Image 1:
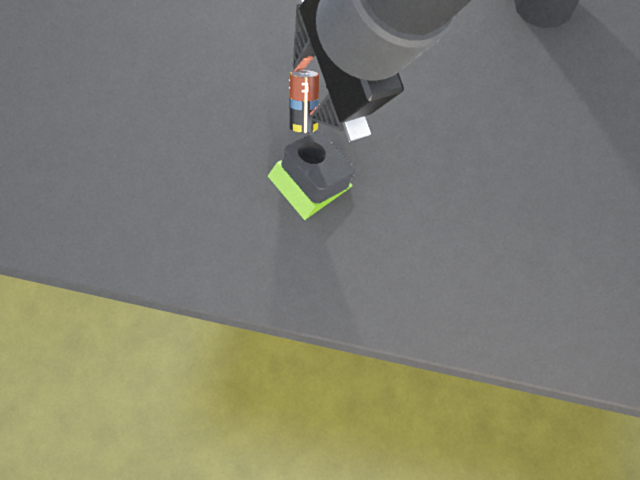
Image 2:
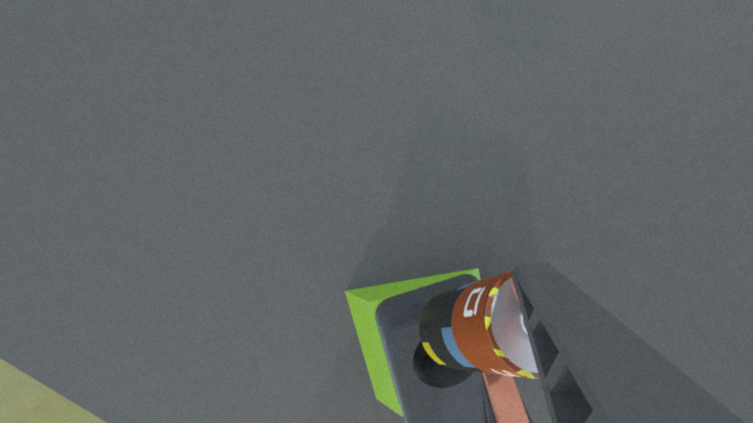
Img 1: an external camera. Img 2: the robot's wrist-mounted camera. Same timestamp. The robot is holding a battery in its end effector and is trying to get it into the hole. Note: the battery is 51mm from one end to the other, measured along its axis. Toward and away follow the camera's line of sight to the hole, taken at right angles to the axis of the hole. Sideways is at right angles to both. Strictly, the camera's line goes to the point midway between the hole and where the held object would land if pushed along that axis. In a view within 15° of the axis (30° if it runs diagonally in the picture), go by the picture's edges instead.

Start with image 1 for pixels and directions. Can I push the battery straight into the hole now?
No. Swing the battery's back end 15.0° right and 28.0° towards the camera, pivoting on its leading end. Move the battery 0.0138 m right and 0.0142 m towards the camera. Then slide it straight in.

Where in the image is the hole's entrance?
(311, 152)

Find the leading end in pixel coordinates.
(303, 128)

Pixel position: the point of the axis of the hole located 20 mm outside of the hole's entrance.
(316, 138)

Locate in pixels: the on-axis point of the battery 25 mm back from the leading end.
(304, 101)

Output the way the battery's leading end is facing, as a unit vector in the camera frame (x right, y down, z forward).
[-0.03, 0.88, 0.46]

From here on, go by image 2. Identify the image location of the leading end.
(455, 328)

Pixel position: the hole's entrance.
(447, 357)

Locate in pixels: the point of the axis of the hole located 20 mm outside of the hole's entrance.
(467, 391)

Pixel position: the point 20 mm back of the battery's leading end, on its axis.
(481, 326)

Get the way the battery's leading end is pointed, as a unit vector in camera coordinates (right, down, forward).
[-0.23, 0.27, 0.93]

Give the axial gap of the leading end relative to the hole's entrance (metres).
0.0128

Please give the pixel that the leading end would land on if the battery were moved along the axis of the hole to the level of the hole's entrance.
(443, 310)

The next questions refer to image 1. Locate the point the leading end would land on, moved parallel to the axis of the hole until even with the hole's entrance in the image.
(301, 137)

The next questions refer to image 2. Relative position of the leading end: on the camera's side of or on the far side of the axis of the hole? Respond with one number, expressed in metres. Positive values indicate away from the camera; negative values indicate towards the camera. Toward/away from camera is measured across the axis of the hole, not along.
-0.0182

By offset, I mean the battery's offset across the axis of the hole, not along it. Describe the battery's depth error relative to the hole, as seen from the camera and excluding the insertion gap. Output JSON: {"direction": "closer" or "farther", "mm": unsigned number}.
{"direction": "closer", "mm": 18.2}
